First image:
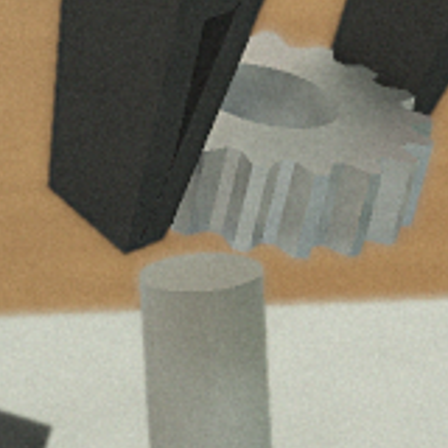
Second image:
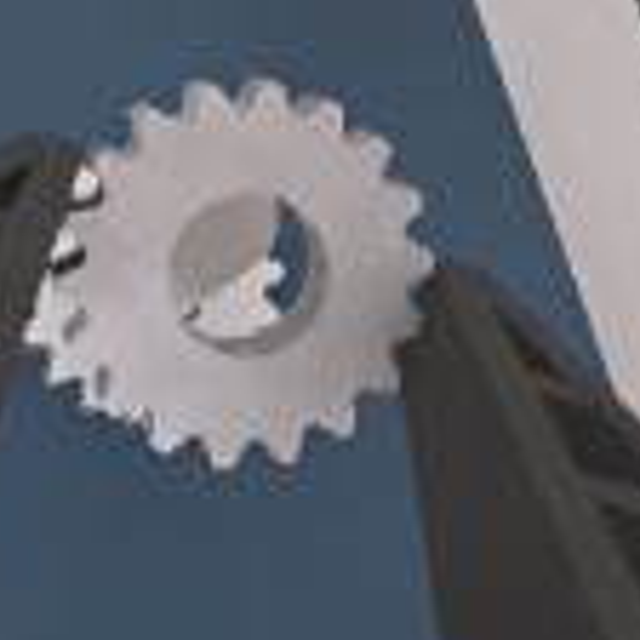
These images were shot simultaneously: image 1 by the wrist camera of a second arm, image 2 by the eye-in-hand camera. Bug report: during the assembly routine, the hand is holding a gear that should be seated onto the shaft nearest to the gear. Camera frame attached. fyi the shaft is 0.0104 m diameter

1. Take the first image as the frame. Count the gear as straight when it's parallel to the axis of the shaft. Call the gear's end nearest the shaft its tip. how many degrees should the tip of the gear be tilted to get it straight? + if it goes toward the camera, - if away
+9°
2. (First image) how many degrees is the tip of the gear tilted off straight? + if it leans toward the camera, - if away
-9°
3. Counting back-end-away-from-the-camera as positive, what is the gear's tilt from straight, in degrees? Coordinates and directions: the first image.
-9 degrees
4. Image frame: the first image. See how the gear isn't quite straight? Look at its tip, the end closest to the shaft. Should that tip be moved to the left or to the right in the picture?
Right
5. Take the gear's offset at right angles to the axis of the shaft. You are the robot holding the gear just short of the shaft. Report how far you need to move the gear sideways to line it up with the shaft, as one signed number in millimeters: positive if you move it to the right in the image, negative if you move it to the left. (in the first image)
-4 mm
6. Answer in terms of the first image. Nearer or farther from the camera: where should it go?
farther
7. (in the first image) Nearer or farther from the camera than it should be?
nearer
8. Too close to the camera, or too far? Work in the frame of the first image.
Too close.
